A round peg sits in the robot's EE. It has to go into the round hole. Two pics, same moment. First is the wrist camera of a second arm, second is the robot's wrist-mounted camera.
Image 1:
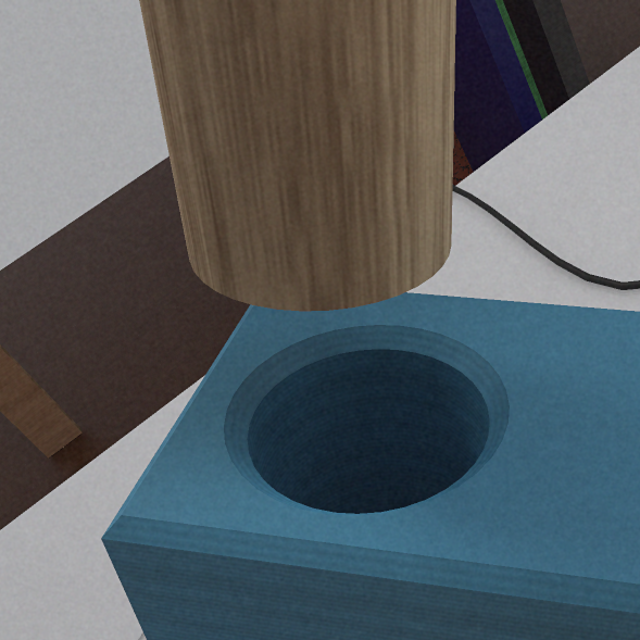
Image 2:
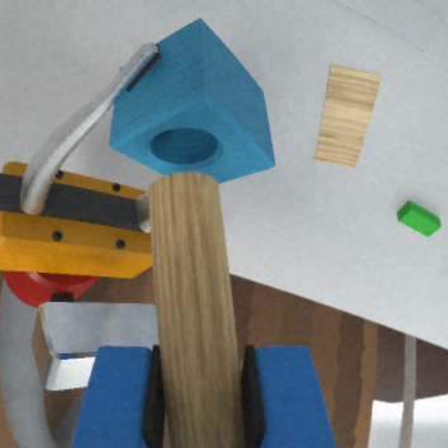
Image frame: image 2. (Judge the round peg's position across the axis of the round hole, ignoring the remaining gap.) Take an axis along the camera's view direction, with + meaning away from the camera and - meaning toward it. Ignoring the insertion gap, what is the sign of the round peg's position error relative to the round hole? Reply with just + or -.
-
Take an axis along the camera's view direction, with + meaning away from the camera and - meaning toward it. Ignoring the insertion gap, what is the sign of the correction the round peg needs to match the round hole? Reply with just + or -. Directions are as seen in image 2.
+
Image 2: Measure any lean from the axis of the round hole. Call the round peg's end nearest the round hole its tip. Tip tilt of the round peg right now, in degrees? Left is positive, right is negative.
+4°
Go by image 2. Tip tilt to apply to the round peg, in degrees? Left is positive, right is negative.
-4°
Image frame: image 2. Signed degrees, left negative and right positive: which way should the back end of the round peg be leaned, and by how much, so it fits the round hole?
-4°
